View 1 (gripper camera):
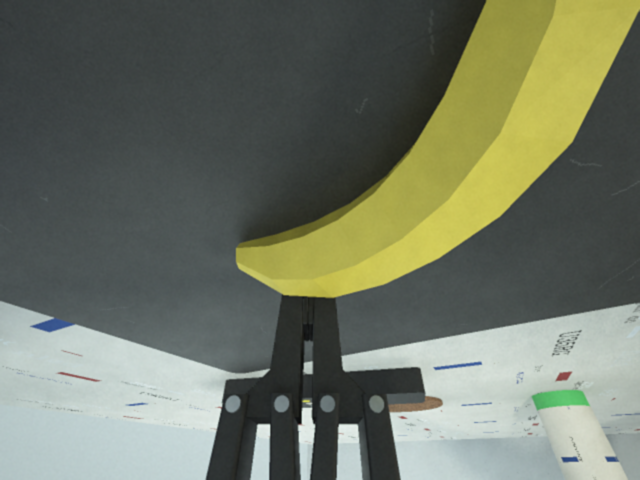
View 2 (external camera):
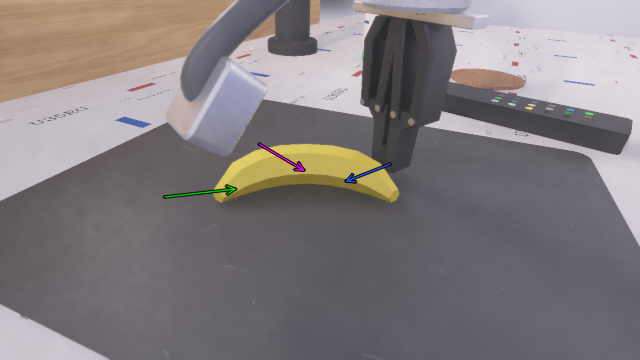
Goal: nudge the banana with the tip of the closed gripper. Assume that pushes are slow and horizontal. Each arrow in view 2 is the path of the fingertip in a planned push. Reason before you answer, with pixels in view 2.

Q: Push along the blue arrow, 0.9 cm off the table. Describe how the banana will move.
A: Center of mass: (307, 169)
Path: (390, 164) to (346, 181)
Looking along the push, its line passes 2.5 cm left of the center of mass.
Pushing on the left turns it clockwise.
Answer: It slides, and turns clockwise by about 25° (seen from above).
